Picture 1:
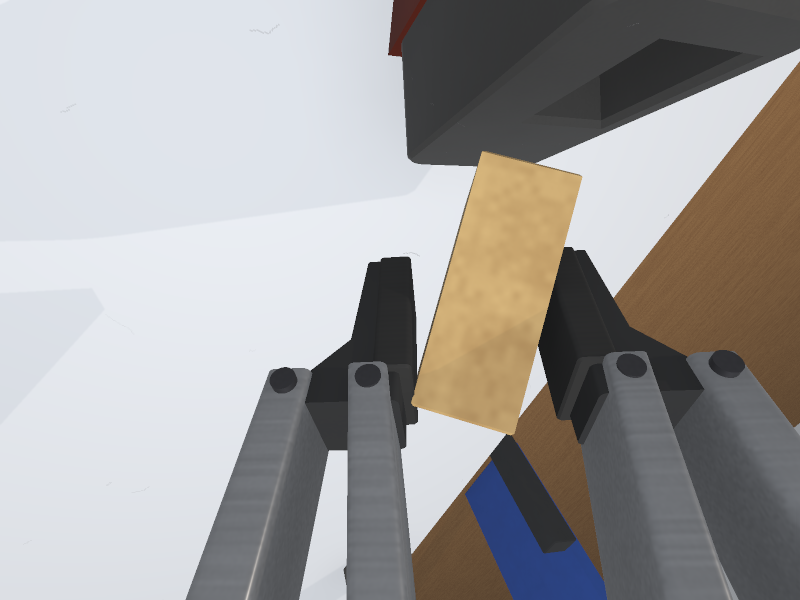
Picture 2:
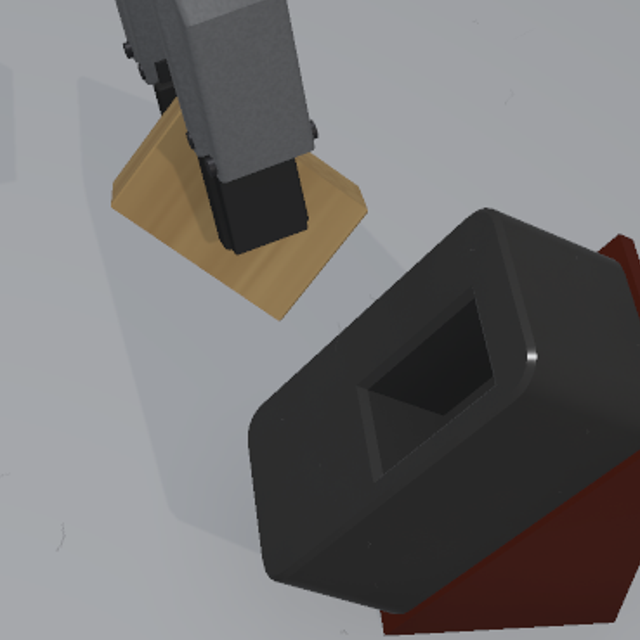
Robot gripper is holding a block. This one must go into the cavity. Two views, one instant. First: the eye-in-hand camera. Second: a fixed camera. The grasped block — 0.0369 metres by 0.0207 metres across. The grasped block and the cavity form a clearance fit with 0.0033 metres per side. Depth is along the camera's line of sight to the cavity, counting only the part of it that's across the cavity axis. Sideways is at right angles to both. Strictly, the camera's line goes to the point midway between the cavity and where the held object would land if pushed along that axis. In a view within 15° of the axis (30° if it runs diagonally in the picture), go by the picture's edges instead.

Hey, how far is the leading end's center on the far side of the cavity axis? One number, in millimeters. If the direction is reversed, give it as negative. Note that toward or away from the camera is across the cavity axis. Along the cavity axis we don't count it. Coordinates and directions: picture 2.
26
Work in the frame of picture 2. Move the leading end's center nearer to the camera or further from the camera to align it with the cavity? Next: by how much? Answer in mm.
26 mm nearer
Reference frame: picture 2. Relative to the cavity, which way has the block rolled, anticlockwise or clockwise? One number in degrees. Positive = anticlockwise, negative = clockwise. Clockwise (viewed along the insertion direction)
23
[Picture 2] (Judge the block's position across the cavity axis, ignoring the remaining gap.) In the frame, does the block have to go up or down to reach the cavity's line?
It has to go down in the frame.
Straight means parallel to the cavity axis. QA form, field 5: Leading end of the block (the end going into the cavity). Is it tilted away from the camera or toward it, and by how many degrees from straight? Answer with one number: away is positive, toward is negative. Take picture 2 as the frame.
-15°
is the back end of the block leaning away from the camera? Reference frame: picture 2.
yes
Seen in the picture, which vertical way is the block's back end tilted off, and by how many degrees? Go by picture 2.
Up, 14°
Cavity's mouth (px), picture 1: (623,94)
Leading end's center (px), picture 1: (513,191)
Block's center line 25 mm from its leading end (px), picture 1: (486,289)
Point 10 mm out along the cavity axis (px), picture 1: (624,133)
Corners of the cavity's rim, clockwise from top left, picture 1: (529,121), (658,45), (747,59), (601,126)
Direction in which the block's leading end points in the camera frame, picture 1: [0.28, -0.96, 0.06]
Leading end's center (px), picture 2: (320,254)
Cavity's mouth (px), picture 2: (422,385)
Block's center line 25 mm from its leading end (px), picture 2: (243,200)
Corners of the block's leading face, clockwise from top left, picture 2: (359,189), (368,212), (281,319), (276,293)
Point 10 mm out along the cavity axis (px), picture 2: (391,374)
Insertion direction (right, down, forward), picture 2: [0.86, 0.29, 0.43]
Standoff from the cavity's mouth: 26 mm
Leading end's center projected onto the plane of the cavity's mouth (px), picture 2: (398,283)
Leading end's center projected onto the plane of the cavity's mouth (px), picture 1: (509,84)
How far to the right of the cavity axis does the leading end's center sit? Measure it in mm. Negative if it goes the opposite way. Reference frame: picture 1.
-27
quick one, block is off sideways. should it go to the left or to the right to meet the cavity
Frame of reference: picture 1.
to the right
